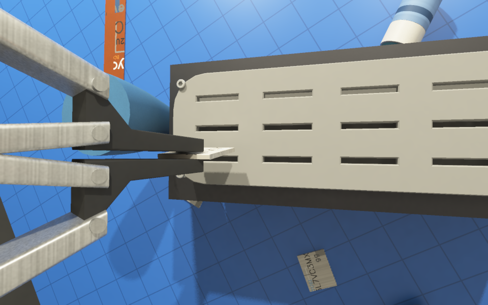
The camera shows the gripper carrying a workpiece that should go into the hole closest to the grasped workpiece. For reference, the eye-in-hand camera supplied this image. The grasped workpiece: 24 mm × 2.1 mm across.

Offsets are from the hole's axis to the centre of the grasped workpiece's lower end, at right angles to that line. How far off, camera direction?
1.1 mm too close to the camera.

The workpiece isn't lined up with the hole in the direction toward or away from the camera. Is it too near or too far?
Too near

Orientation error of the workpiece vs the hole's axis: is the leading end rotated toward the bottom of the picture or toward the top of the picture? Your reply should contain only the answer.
up

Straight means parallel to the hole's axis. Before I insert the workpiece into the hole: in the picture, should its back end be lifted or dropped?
Lifted
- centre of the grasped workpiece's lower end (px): (212, 149)
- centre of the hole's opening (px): (215, 158)
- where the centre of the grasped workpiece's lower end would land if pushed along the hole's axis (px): (218, 149)
